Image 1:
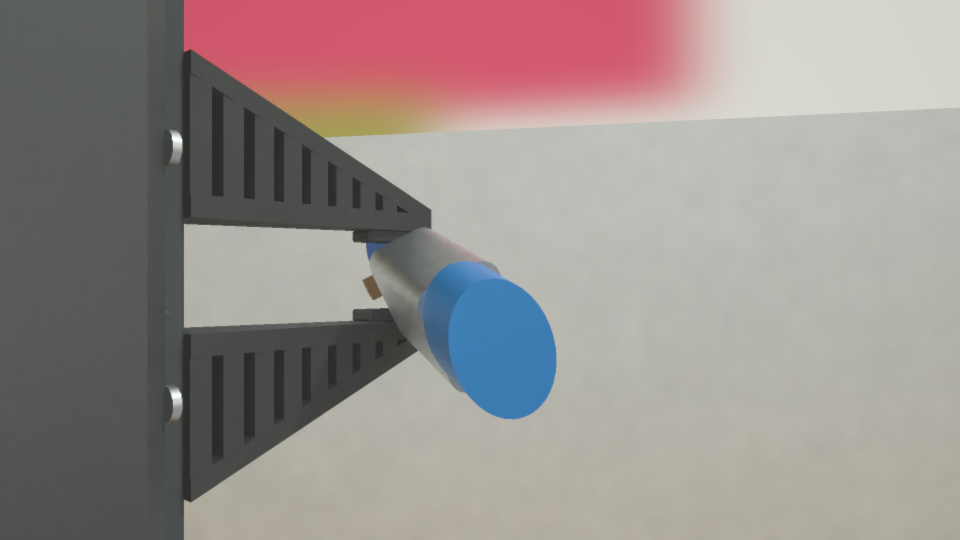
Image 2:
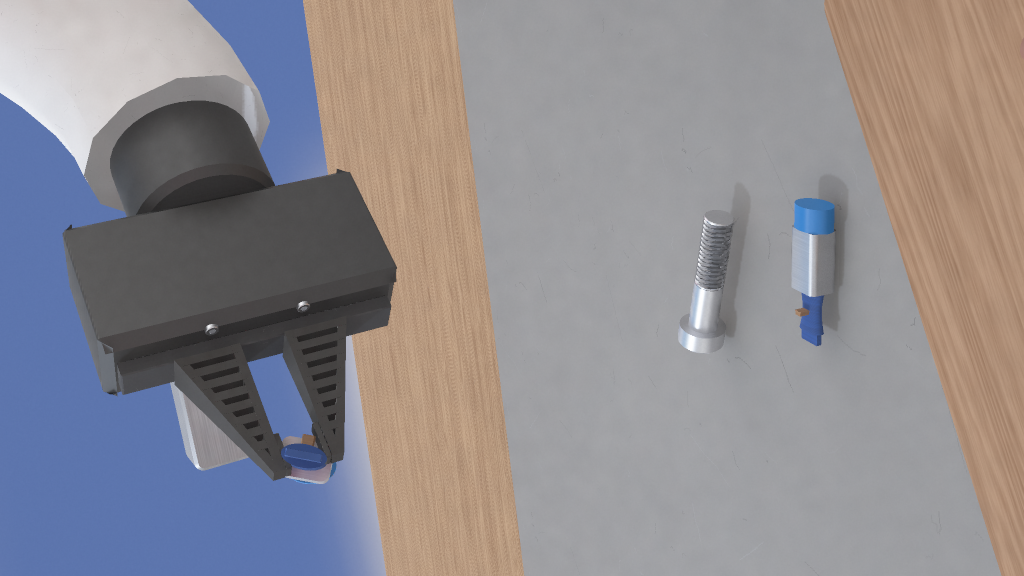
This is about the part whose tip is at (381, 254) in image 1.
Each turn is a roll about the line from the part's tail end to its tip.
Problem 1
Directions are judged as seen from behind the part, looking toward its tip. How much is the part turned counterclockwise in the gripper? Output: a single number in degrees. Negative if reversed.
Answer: 28
